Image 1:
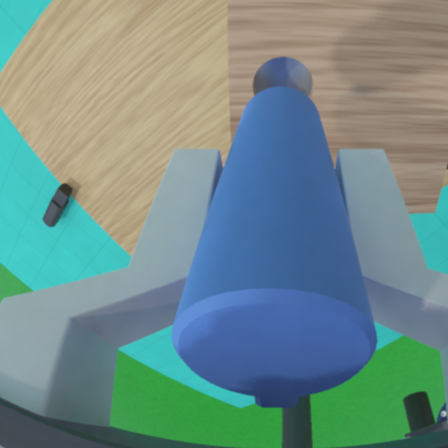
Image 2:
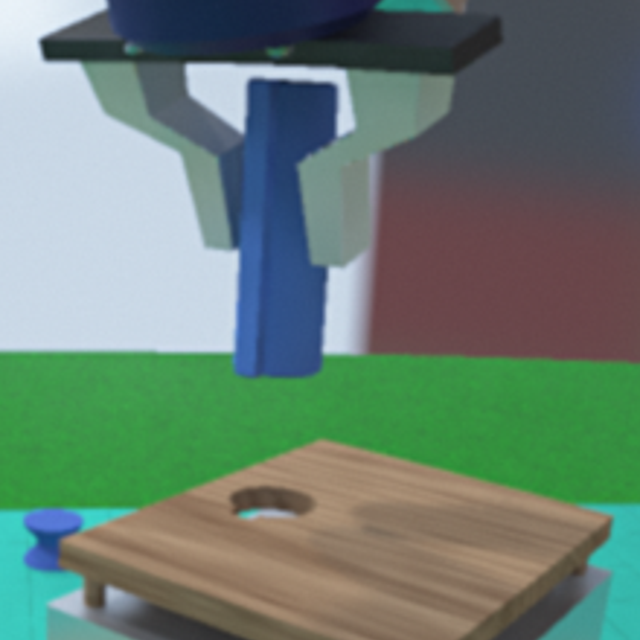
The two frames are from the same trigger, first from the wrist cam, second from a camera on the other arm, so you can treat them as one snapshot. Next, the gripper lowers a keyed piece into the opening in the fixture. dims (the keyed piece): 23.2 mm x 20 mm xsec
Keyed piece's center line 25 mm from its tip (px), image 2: (283, 258)
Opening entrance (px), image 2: (273, 501)

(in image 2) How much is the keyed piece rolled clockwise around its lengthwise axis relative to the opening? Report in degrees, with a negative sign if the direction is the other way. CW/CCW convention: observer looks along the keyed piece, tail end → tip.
-1
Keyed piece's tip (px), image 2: (277, 368)
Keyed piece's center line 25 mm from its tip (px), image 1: (279, 170)
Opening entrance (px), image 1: (283, 86)

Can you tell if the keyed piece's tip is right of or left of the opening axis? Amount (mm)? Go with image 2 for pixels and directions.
1.2 mm left

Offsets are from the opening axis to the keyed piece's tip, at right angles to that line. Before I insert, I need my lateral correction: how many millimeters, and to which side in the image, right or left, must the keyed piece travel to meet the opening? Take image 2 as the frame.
1.2 mm, right
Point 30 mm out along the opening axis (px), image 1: (282, 115)

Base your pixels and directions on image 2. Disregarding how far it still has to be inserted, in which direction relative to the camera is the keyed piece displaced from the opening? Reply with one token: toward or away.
toward
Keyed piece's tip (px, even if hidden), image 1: (280, 123)
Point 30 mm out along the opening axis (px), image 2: (282, 376)
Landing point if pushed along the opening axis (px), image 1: (282, 91)
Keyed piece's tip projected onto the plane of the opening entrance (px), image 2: (268, 502)

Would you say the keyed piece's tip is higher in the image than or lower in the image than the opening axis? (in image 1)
Lower

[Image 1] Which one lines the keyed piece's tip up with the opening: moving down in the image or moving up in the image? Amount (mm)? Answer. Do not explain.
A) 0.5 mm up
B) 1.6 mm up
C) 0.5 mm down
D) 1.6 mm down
B
